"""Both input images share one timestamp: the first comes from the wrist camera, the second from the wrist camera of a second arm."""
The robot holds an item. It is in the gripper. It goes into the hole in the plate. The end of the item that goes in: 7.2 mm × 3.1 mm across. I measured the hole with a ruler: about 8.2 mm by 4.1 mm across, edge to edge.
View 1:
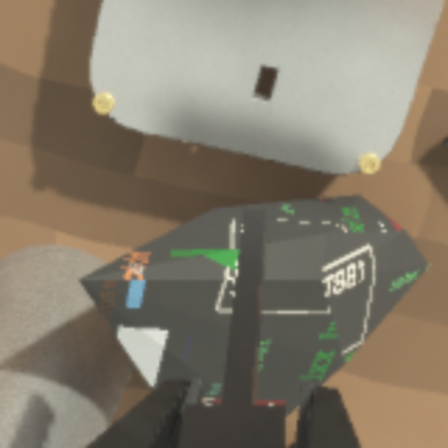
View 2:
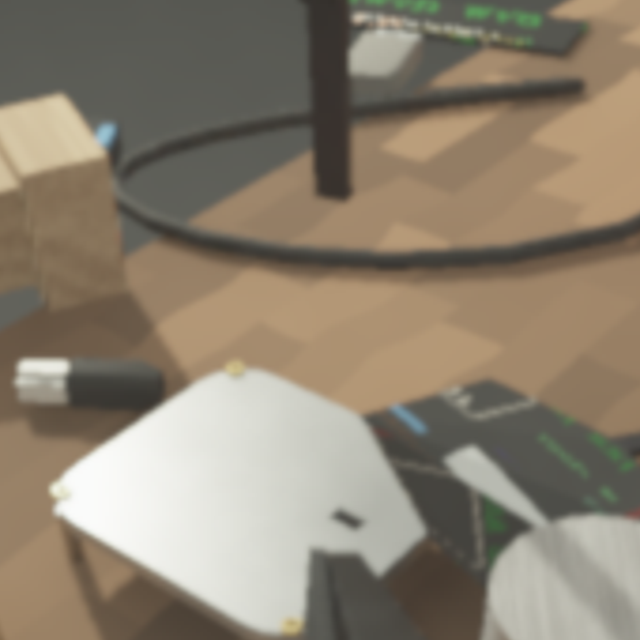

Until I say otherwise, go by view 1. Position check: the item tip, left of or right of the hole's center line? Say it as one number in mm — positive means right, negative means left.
+0.2

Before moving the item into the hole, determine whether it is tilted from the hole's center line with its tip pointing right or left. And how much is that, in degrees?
right, 1°

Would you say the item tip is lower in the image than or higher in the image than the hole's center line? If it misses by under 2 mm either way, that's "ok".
ok

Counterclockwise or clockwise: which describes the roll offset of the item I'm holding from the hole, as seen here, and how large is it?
Counterclockwise, 14°.

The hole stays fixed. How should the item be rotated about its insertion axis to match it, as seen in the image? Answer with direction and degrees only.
clockwise 14 degrees
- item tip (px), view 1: (255, 230)
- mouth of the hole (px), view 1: (265, 84)
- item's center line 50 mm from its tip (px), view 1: (237, 432)
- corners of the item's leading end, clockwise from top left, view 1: (244, 208), (265, 208), (265, 252), (245, 252)
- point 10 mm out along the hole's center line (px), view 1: (264, 95)
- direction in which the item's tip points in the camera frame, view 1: [-0.09, -0.54, 0.84]
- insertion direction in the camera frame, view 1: [-0.10, -0.53, 0.84]
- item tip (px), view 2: (333, 196)
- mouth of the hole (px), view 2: (348, 519)
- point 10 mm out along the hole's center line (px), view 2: (346, 488)
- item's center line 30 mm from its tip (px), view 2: (329, 52)
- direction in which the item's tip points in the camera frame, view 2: [0.05, 0.73, 0.68]
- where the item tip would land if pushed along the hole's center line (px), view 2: (345, 517)
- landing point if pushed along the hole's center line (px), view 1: (266, 80)
